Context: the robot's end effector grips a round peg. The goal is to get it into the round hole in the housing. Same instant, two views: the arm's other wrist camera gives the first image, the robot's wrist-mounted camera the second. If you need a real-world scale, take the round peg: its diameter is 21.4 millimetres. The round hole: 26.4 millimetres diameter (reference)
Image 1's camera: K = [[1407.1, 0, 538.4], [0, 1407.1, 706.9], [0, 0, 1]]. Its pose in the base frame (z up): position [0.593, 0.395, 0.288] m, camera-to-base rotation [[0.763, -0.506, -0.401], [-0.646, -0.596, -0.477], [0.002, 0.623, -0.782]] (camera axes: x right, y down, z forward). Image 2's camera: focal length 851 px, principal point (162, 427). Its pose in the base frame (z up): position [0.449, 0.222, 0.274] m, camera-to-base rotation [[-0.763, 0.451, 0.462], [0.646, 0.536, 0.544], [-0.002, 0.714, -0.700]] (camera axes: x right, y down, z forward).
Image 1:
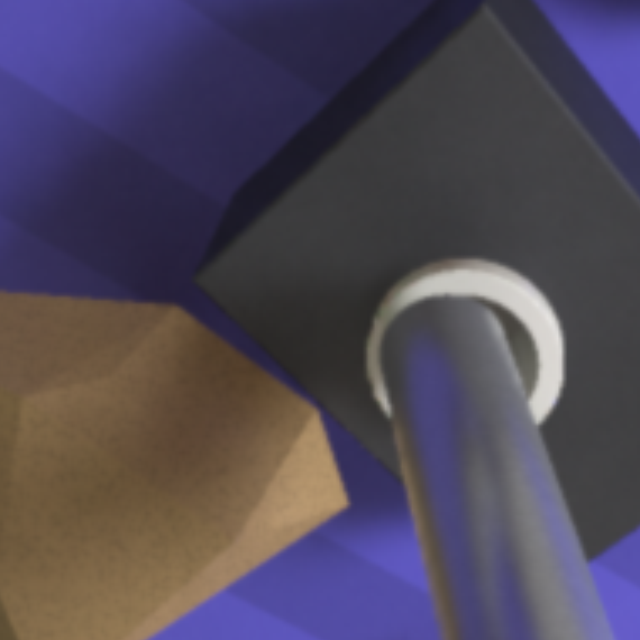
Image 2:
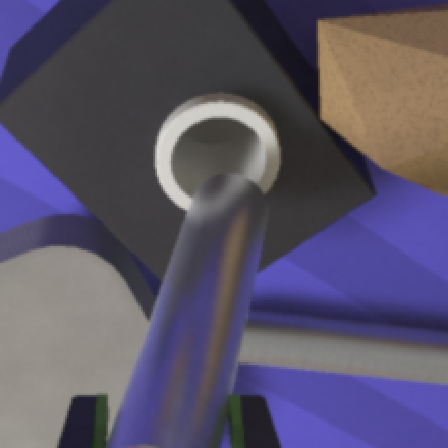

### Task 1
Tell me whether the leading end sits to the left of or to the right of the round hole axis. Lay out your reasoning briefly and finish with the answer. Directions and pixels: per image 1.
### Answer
Leading end at (441, 348), round hole at (465, 366)
Gap along the axis ≈ 10.1 mm
Pushed straight in, it lands at (444, 323)
Its miss has a component of 25.2 px to the left
Scale that way ≈ 5.75 px/mm
Offset = 25.2 / 5.75 = 4.4 mm
So: Left
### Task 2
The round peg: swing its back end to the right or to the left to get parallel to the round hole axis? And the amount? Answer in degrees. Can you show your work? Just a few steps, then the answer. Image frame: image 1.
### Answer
Leading end at (441, 348)
50 mm back along its center line: (489, 515)
If it were straight, that would be at (422, 500)
The difference has a component of 68.1 px to the right
At about 7.15 px/mm, that's 68.1 / 7.15 = 9.5 mm
Its back end leans asin(9.5 / 50) = 11° that way, so its leading end points to the left
So: 11 degrees left
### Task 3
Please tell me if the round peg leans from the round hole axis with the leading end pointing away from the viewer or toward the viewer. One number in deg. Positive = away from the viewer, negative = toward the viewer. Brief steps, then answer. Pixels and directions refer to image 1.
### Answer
If it were straight, the round peg would be seen about 25° from end-on
It's seen about 28° from end-on
Its back end leans 28 - 25 = 3° away from the viewer, so its leading end points toward the viewer
So: -3
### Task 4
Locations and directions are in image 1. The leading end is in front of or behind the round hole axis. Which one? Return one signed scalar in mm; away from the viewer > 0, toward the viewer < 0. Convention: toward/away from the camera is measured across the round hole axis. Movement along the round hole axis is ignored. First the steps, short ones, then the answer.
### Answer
Image 1: leading end at (441, 348), round hole at (465, 366)
Image 2: leading end at (230, 206), round hole at (217, 162)
Let g be the gap along the axis, d the offset away from image 1's camera, and s the offset to the right in image 1
s ≈ -4.4 mm
In image 1 it looks -2.4 mm out along the axis: 0.42 g + 0.91 d + 0.02 s = -2.4
In image 2 it looks 12.0 mm out along the axis: 0.48 g - 0.85 d - 0.23 s = 12.0
Solving: g = 10.1 mm, d = -7.2 mm
So: -7.2
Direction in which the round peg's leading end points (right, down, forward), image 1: [-0.19, -0.66, 0.73]
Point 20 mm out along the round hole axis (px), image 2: (221, 200)
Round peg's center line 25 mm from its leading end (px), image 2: (217, 252)
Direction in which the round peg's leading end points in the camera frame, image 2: [0.19, -0.66, 0.73]
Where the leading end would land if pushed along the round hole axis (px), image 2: (228, 187)
